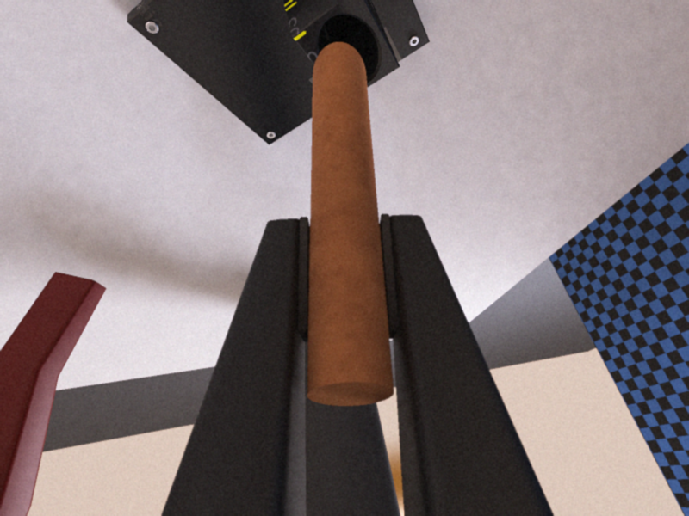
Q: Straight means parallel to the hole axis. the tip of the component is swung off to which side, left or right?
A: right
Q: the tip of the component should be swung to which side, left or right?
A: left
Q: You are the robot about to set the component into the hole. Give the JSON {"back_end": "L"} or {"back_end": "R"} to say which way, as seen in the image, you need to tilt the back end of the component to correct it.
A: {"back_end": "R"}
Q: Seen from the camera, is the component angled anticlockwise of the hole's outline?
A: No
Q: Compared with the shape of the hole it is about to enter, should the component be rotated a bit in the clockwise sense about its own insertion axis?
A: No
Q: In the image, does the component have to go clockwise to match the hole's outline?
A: No.
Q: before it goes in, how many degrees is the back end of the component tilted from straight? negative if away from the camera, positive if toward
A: +3.4°
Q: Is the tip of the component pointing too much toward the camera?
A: No
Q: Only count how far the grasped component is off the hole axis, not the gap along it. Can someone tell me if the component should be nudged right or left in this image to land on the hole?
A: It should be nudged right.
